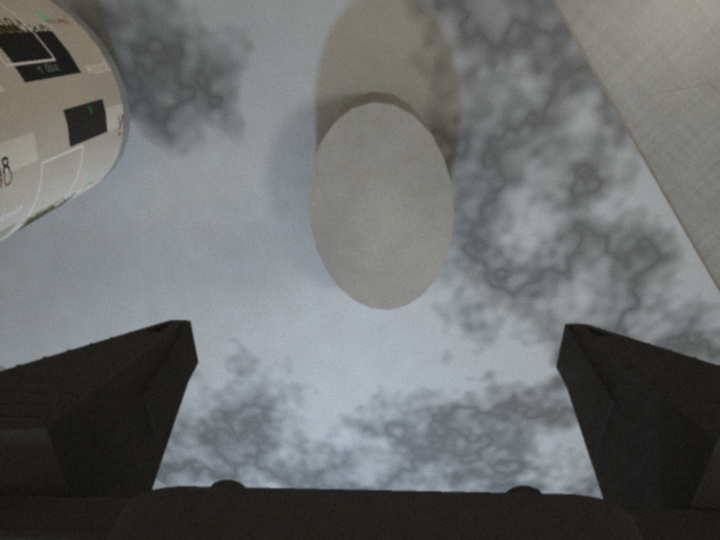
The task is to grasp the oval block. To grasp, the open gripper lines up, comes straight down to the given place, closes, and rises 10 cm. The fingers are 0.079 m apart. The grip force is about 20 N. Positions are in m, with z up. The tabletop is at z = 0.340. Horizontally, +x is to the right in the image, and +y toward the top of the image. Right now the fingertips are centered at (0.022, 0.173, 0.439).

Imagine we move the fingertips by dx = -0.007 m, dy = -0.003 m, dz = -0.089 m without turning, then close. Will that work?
Yes.

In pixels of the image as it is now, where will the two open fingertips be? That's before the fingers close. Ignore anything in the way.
(253, 211) and (461, 212)

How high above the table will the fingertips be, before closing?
0.010 m

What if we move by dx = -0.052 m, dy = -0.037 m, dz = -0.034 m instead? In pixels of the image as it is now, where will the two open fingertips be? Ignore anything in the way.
(84, 372) and (332, 375)
